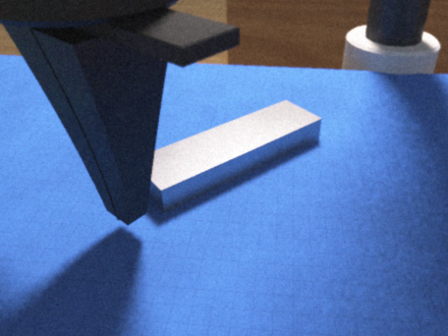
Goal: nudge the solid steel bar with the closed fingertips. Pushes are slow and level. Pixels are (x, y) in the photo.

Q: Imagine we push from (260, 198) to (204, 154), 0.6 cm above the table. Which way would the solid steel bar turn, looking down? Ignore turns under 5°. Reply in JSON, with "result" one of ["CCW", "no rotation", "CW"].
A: {"result": "CW"}
